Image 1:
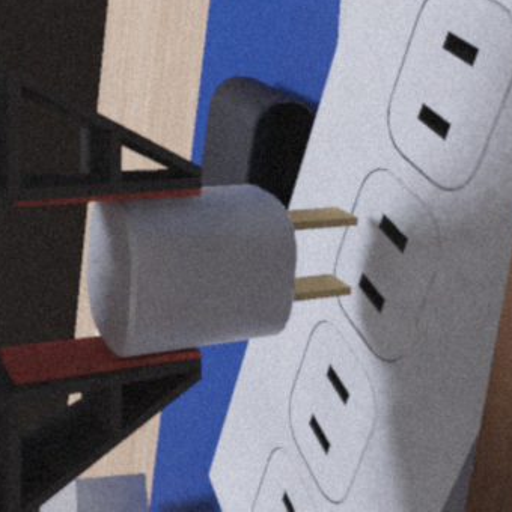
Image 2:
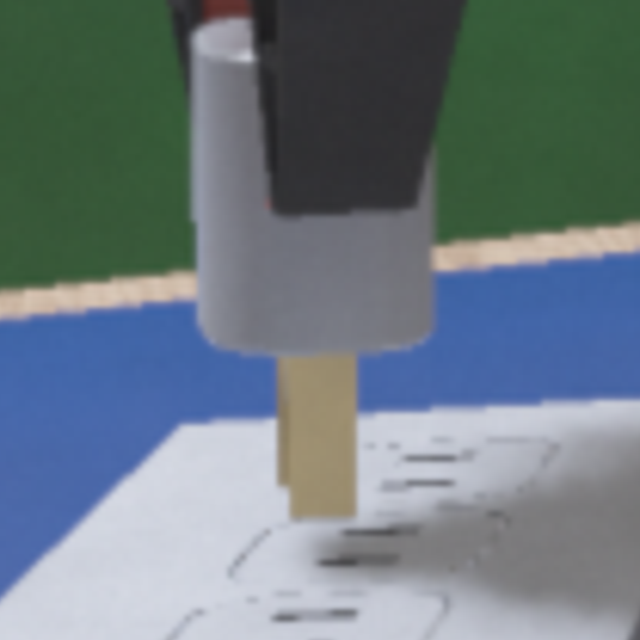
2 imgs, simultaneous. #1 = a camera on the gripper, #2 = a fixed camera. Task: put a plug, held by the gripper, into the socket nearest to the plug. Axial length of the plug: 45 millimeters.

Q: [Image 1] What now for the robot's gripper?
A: Tilt the plug's rear end 4 degrees up in the image and 3 degrees away from the camera, pivoting on its tip. Twist it 16 degrees clockwise, as seen from its rear end. Move the plug 0.0023 m down in the image and 0.0041 m toward the camera. Then slide it straight in.

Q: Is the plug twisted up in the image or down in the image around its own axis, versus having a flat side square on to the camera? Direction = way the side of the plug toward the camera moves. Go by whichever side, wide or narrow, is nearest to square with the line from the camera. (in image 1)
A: Down

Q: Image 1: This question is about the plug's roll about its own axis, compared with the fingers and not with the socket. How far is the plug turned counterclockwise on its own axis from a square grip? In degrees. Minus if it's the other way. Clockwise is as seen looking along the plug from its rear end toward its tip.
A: -8

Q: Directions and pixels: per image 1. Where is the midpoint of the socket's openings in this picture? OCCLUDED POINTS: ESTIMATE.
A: (381, 263)

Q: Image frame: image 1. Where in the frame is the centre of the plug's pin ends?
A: (345, 250)

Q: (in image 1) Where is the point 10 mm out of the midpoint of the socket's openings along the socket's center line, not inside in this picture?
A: (331, 263)

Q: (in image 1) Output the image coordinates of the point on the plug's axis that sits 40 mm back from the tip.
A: (136, 270)

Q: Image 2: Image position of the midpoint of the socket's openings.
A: (369, 546)

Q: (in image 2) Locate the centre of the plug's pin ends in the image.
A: (316, 502)

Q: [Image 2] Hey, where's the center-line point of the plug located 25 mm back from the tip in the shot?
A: (314, 245)

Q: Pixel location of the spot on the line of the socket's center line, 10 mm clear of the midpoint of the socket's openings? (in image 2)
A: (359, 443)

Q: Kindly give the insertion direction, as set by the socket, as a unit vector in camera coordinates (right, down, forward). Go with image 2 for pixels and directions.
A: [0.10, 0.97, 0.24]

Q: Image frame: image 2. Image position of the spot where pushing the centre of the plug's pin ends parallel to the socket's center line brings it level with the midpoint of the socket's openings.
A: (320, 549)

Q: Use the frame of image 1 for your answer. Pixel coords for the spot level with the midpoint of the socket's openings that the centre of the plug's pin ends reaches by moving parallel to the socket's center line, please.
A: (367, 250)

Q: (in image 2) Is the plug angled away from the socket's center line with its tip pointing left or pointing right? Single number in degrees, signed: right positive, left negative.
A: -5

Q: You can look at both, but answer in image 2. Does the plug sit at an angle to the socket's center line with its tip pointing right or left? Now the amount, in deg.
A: Left, 5 degrees
